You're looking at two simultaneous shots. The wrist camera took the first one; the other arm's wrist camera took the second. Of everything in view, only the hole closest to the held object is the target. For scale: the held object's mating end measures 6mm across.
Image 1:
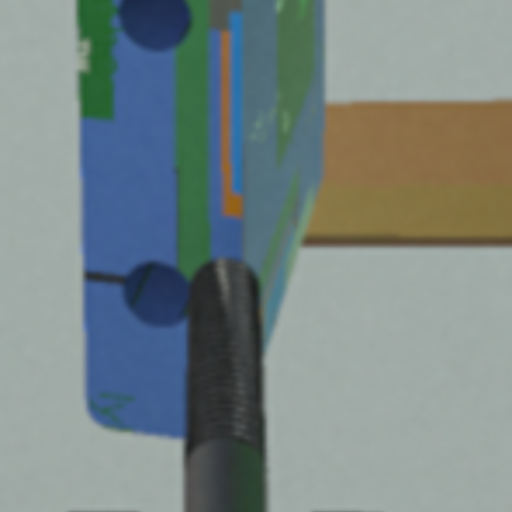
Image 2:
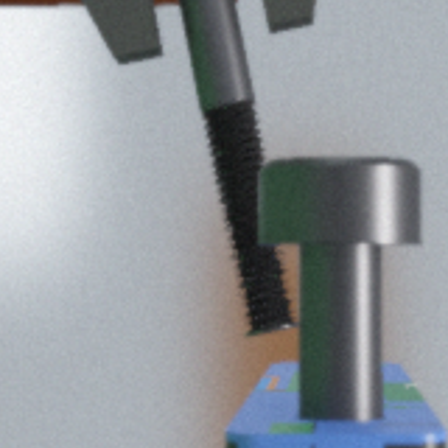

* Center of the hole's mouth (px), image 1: (158, 294)
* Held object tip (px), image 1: (224, 288)
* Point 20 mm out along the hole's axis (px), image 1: (94, 440)
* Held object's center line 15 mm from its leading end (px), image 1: (225, 403)
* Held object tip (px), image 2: (272, 331)
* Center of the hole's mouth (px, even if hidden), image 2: (339, 370)
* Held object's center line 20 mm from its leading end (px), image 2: (233, 135)
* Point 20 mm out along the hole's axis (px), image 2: (339, 172)
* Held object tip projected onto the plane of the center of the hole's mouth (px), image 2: (272, 373)
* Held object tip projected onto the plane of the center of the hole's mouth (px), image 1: (234, 262)
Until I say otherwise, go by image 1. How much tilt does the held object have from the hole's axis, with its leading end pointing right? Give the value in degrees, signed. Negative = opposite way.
-11.5
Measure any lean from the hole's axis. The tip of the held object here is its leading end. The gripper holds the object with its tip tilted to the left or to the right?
The tip is tilted to the left.
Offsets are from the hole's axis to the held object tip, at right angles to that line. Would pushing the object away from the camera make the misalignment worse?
No
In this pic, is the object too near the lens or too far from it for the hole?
Too near
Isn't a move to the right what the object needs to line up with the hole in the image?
No
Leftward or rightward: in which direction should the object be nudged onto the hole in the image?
Leftward
